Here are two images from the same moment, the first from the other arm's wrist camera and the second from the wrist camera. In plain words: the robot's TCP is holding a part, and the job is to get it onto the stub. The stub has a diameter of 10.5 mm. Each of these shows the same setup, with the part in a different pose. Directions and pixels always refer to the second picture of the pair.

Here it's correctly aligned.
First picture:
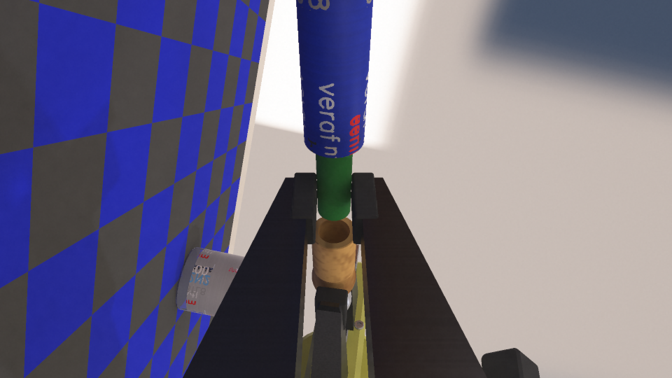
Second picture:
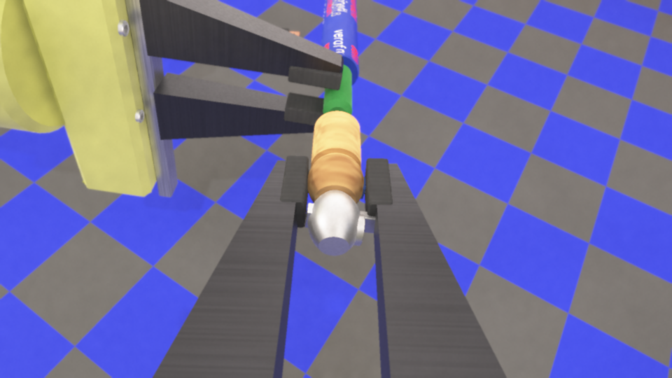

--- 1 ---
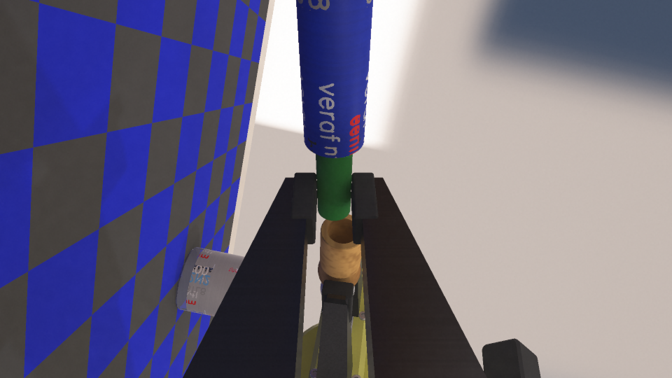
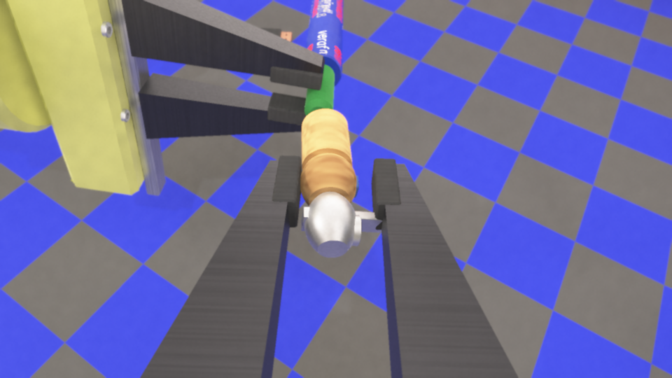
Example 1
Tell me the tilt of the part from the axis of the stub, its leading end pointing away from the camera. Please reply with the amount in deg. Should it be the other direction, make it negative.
-3
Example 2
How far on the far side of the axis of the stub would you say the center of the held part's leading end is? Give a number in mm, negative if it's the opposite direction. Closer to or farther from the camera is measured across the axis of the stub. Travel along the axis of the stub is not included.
-3
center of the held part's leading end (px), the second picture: [324, 126]
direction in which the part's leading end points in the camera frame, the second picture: [-0.05, -0.73, 0.68]
